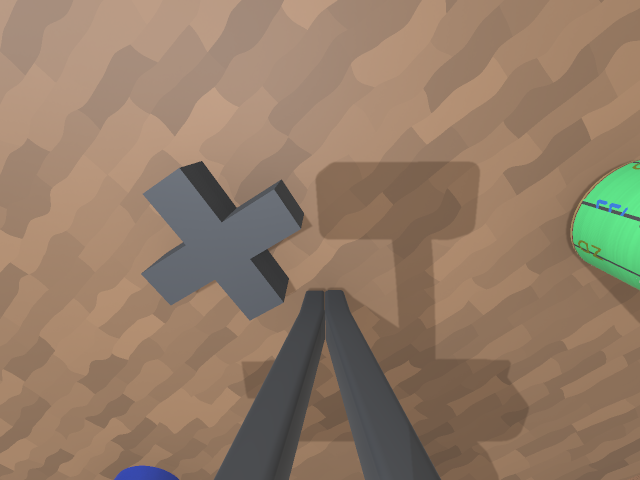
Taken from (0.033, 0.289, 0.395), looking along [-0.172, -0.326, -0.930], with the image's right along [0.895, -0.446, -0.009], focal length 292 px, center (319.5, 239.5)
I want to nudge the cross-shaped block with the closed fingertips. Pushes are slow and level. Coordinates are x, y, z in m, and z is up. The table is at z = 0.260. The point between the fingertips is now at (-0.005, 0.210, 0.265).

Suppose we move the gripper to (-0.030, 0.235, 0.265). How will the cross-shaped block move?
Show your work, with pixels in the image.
The push goes from (324, 305) to (258, 287).
In the image, it goes mostly left.
The center of mass is at (226, 242). Projected to the push's height, it's at (230, 237).
The push's line passes below the center of mass.
Pushing left, below the center of mass, turns it clockwise.
Answer: It slides, and turns clockwise by about 20° (seen from above).
